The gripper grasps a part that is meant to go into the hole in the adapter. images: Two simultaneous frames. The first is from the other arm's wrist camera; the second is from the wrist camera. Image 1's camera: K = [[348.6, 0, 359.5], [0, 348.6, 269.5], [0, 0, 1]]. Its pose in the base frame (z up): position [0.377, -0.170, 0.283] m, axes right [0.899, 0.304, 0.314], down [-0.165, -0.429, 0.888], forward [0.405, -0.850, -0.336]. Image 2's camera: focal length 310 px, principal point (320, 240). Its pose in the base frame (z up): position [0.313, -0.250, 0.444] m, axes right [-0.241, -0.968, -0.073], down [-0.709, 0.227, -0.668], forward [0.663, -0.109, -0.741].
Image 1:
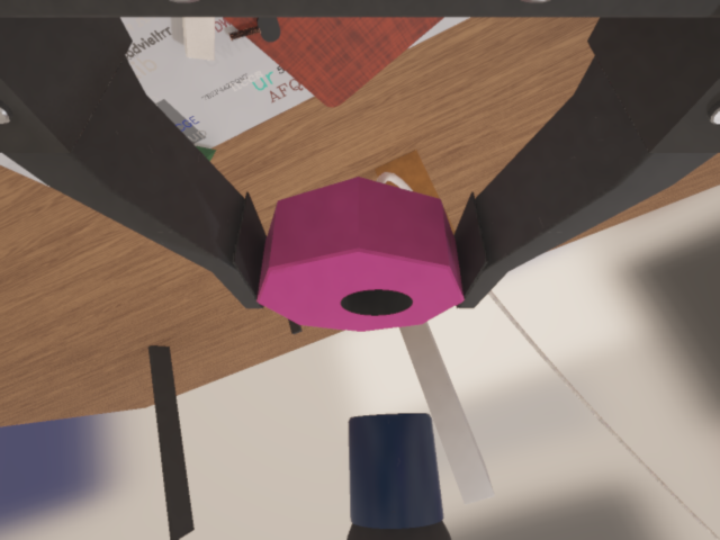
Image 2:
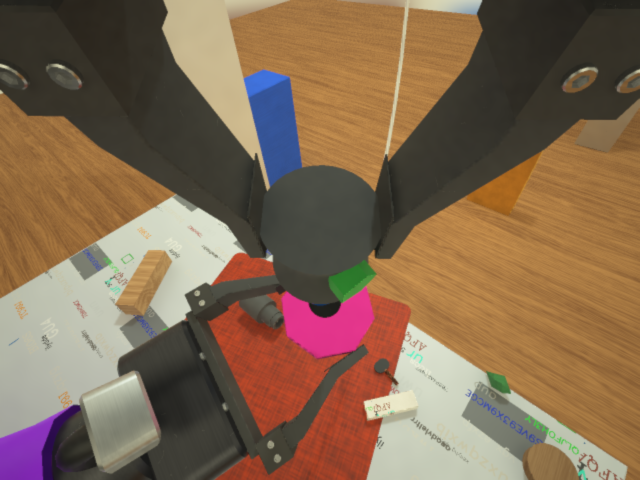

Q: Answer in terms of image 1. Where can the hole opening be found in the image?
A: (376, 303)
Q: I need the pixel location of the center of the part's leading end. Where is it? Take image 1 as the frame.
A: (389, 415)
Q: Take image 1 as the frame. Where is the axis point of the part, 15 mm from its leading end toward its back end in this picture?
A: (394, 481)
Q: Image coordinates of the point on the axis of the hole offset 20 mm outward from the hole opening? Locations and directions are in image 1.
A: (378, 368)
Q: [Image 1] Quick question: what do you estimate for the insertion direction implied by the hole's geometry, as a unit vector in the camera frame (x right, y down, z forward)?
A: [0.00, -0.89, 0.45]
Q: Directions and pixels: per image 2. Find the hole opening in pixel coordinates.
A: (324, 300)
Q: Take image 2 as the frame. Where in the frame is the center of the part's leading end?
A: (320, 287)
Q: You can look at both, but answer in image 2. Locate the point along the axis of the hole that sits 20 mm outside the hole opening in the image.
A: (325, 294)
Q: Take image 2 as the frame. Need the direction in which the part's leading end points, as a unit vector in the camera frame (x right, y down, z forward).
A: [0.00, 0.44, 0.90]
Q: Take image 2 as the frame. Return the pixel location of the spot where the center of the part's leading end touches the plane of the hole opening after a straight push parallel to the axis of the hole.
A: (319, 299)
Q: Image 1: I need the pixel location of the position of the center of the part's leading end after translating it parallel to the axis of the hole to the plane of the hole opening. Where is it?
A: (385, 300)
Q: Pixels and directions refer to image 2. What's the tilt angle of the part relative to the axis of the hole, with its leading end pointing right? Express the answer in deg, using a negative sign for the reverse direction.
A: 0
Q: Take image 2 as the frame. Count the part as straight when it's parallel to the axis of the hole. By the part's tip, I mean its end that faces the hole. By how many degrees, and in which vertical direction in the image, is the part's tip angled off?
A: 2° down
